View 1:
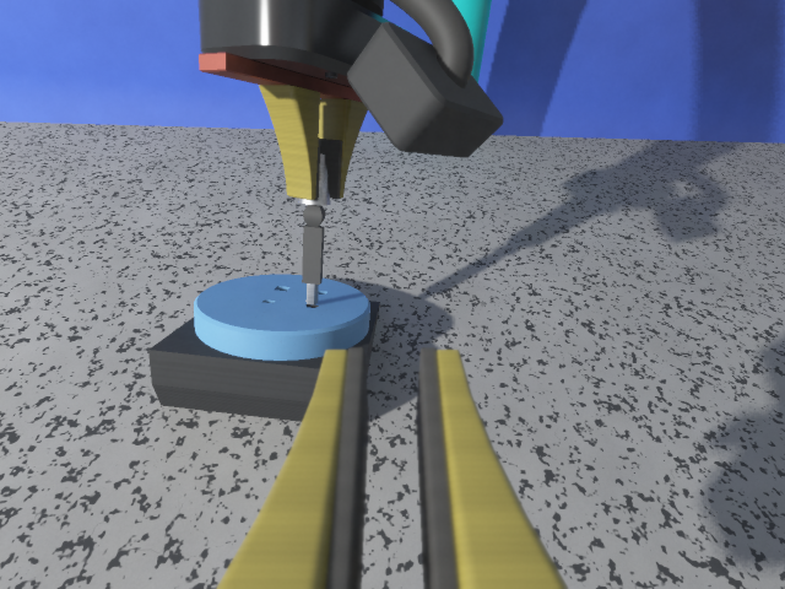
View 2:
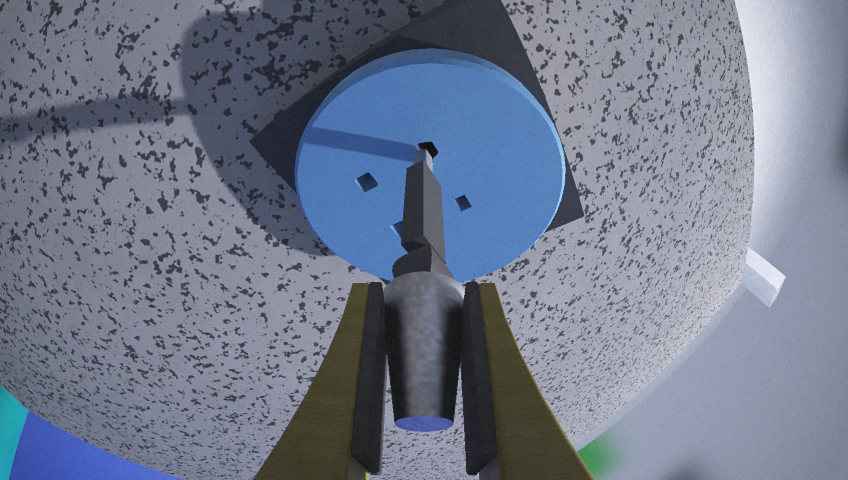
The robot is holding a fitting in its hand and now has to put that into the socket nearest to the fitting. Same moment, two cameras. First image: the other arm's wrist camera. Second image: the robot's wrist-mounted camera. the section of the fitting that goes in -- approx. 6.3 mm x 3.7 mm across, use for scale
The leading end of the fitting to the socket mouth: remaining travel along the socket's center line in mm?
0.8 mm

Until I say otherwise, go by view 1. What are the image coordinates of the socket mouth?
(311, 306)

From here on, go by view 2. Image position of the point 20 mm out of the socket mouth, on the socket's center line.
(429, 186)

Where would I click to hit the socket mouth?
(428, 150)

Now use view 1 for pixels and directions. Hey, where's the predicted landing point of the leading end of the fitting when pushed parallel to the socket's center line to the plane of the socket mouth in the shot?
(311, 304)

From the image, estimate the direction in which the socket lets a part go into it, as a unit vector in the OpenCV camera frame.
[-0.09, 0.94, 0.32]

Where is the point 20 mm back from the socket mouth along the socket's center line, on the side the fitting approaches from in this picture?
(313, 270)

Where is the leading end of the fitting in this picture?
(311, 303)

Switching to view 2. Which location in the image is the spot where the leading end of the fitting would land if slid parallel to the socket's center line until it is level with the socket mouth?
(424, 154)

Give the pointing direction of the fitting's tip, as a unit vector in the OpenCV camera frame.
[0.00, -0.68, 0.73]

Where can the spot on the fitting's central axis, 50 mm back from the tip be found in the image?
(424, 285)

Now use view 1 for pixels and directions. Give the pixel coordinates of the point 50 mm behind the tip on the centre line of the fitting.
(314, 209)

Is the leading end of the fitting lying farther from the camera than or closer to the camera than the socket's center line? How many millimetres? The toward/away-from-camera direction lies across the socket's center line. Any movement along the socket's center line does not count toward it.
farther, 2.3 mm

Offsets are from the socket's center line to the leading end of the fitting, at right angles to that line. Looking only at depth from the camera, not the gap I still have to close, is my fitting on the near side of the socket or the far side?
It's on the far side.

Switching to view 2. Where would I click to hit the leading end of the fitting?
(424, 156)

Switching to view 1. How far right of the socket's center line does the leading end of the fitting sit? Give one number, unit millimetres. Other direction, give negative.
-0.2

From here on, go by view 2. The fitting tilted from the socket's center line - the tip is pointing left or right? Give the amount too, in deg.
0 deg

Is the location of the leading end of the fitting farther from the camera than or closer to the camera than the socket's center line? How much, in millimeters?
farther, 1.7 mm

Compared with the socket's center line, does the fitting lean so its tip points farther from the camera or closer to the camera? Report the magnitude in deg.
0 deg
